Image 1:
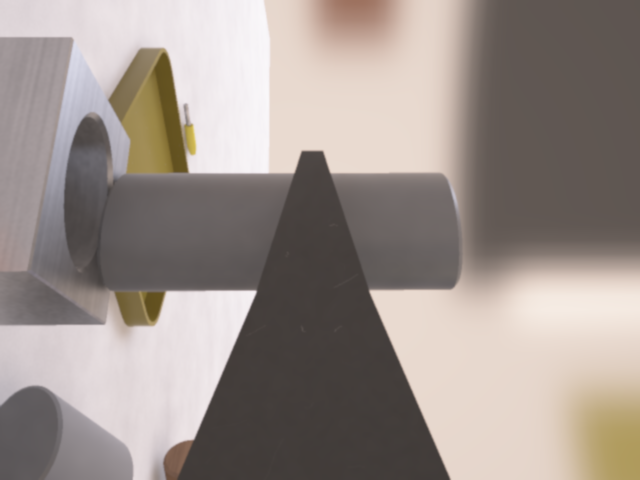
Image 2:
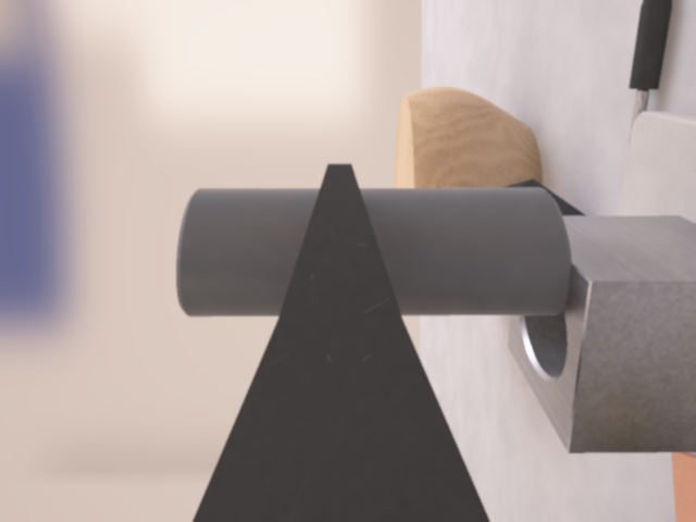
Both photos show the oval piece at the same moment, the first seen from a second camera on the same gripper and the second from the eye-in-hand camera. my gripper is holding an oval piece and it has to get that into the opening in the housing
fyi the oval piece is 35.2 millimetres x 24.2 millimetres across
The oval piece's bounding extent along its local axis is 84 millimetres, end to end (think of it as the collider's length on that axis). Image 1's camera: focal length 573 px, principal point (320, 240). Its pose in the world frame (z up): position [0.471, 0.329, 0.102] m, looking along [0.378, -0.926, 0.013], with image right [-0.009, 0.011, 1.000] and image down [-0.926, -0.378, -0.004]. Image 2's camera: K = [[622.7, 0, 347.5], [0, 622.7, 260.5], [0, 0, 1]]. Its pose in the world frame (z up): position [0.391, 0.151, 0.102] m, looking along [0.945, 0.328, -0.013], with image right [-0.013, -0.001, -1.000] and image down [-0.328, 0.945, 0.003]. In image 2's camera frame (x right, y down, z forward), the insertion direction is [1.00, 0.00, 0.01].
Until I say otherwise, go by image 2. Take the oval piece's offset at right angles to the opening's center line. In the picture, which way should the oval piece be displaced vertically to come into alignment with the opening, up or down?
Down
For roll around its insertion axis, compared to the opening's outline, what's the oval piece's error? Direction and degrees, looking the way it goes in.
Clockwise 24.8°
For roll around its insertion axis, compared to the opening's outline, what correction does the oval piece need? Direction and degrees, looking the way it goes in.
Counterclockwise 24.8°
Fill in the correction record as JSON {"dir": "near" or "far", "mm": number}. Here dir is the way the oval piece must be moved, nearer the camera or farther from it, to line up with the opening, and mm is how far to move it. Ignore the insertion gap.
{"dir": "far", "mm": 8.2}
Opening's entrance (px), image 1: (91, 191)
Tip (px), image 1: (118, 230)
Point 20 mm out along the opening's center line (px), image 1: (181, 190)
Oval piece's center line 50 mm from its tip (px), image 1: (316, 229)
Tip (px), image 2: (549, 249)
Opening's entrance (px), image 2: (540, 320)
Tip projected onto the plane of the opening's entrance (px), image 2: (550, 249)
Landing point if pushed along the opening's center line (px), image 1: (117, 230)
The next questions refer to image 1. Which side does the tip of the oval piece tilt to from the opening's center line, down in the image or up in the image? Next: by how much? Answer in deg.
0.0°
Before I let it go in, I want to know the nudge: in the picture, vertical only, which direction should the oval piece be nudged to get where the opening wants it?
Up
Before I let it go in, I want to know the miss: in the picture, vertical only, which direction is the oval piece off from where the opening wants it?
Down
